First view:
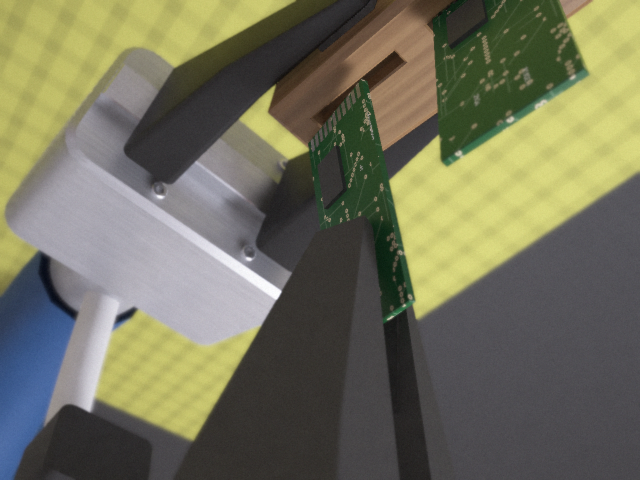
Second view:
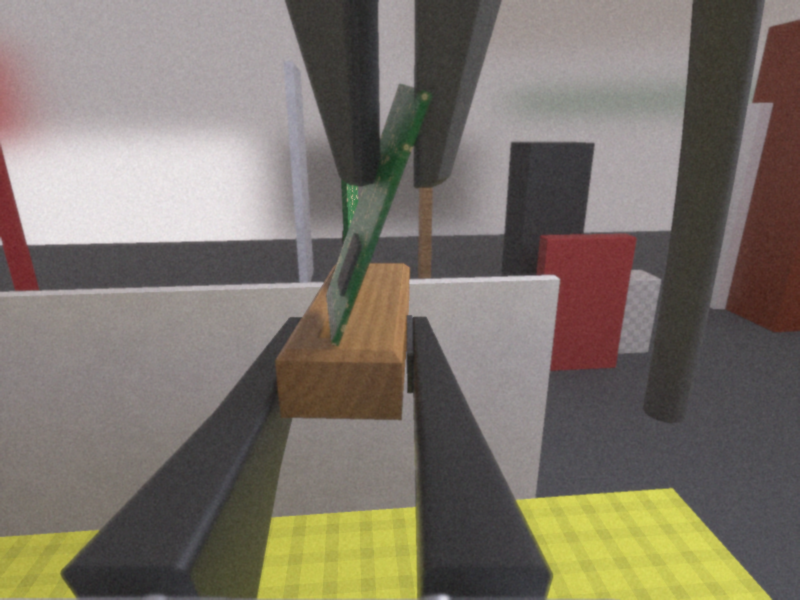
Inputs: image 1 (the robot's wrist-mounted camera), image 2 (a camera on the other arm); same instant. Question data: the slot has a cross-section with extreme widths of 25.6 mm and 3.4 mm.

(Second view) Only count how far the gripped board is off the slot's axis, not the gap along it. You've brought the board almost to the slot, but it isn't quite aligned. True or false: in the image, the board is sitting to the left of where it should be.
True
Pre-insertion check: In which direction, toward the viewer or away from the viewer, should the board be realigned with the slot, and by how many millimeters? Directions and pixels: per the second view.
Away from the viewer, 6.6 mm
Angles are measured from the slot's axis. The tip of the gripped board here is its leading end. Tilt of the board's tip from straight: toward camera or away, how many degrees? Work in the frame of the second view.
Away, 6.5°
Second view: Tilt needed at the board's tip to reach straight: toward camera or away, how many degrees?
Toward, 6.5°
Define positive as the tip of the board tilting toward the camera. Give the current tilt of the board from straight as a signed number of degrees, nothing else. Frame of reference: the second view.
-6.5
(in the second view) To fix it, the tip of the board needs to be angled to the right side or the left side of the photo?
It needs to be angled to the right side.
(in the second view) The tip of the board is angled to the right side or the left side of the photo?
It is angled to the left side.
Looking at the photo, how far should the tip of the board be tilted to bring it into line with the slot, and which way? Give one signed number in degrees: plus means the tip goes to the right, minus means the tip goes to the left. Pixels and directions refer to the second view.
20.1°
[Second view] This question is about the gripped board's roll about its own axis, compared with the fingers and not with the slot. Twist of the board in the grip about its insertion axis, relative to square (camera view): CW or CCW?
CCW
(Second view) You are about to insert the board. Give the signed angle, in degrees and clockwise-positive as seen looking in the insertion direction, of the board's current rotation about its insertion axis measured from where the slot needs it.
-14.3°
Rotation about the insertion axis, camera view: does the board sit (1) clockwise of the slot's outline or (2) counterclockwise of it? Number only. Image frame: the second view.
2
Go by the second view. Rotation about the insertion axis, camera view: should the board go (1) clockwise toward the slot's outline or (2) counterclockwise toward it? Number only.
1
